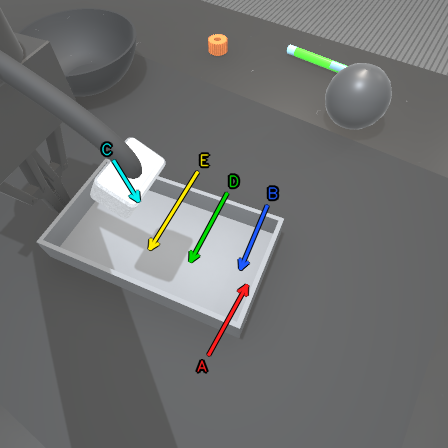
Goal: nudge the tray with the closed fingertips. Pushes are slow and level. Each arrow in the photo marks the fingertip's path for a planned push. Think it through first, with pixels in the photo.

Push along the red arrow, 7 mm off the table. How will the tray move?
Center of mass: (165, 241)
Path: (208, 354) to (246, 285)
Looking along the push, its line passes 86 mm right of the center of mass.
Pushing on the right turns it counterclockwise.
Answer: It slides, and turns counterclockwise by about 20° (seen from above).
